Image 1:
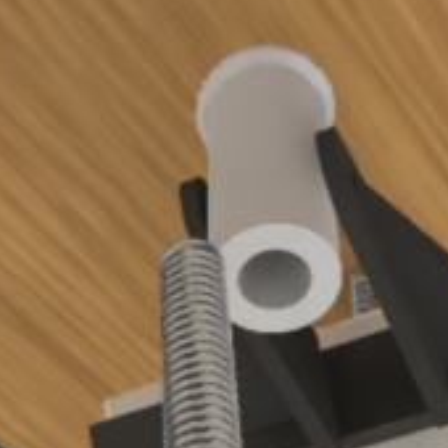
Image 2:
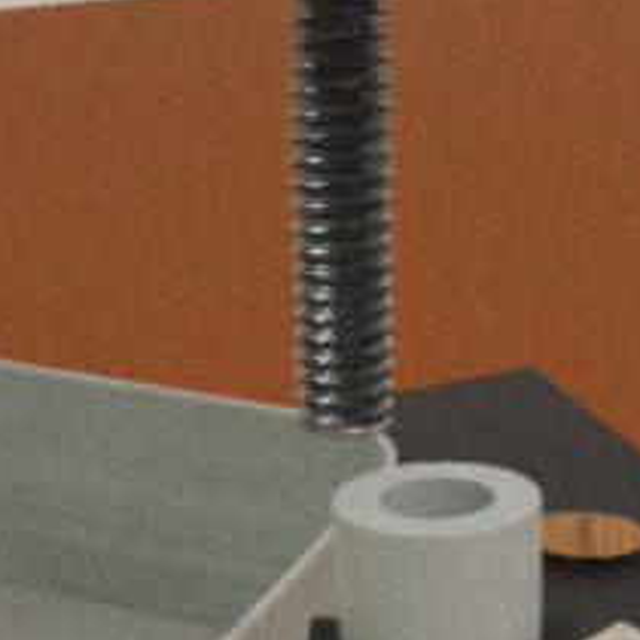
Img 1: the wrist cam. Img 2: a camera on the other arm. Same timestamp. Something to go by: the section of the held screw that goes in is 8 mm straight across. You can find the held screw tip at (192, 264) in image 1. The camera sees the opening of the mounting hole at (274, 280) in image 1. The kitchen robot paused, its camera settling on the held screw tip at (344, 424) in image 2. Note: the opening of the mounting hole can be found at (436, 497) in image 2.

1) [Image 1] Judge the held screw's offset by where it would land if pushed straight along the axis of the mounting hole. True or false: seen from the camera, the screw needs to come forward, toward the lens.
False
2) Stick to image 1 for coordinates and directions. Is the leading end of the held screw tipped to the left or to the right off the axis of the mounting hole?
Left
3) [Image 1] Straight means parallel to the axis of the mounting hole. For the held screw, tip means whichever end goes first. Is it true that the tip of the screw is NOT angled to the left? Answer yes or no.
no
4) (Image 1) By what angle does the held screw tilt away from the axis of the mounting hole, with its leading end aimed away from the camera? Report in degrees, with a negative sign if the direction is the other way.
0
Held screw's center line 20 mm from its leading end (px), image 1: (198, 378)
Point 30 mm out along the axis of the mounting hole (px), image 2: (425, 86)
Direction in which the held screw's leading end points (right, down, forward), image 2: [-0.01, 0.90, 0.44]
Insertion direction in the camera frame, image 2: [0.03, 0.90, 0.44]
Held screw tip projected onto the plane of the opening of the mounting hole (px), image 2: (346, 464)
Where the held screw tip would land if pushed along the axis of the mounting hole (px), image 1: (192, 247)
